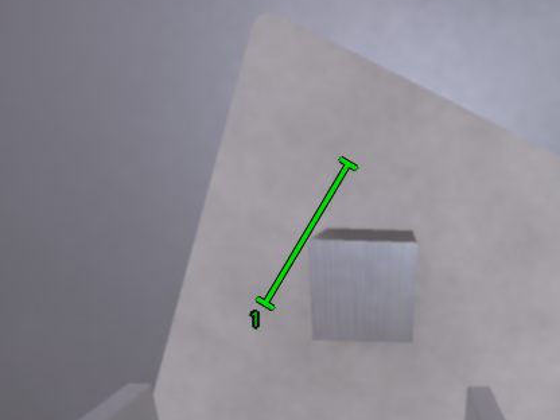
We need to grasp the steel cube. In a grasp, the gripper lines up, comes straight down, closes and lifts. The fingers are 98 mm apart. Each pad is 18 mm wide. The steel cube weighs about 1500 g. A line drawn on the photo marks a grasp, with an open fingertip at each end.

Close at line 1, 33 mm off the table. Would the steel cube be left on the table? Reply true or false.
true
